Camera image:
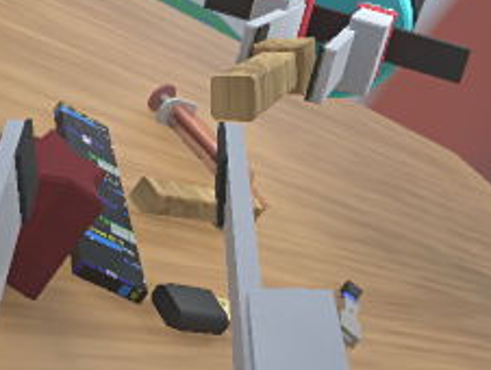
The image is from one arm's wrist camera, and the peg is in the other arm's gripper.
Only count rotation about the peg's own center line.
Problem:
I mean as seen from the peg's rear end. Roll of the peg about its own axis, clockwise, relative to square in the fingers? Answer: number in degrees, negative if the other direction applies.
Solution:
17

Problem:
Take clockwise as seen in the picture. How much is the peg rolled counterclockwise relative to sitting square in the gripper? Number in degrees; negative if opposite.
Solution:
17

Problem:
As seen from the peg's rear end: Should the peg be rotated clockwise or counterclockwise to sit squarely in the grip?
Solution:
Counterclockwise
